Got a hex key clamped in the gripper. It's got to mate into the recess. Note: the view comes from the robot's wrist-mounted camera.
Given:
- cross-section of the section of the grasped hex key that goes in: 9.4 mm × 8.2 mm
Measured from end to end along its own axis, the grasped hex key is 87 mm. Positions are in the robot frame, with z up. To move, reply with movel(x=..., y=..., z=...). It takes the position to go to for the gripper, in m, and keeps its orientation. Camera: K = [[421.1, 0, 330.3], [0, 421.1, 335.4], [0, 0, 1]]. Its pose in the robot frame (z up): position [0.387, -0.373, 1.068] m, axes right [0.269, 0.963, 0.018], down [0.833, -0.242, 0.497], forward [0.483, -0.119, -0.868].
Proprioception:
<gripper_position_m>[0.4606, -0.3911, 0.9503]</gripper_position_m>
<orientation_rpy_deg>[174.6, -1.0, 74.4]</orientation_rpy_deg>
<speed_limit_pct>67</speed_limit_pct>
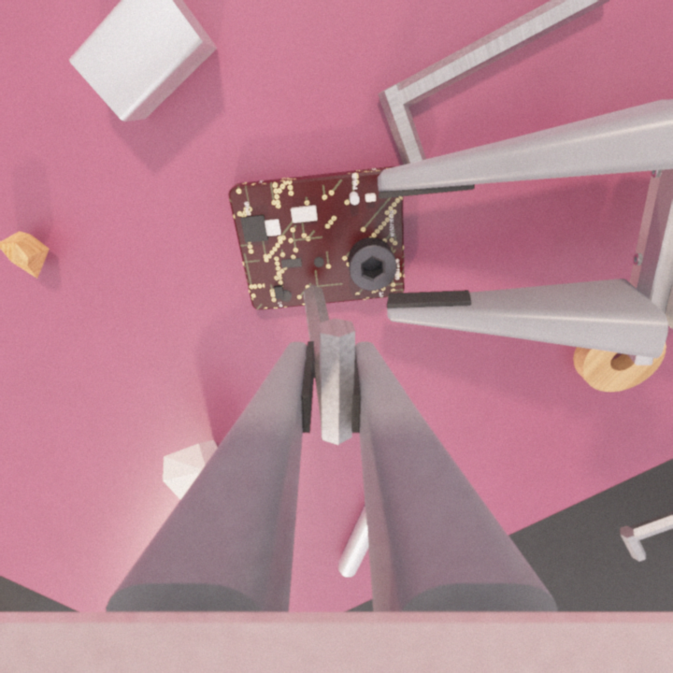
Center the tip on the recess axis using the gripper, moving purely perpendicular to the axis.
movel(x=0.4569, y=-0.3629, z=0.9503)
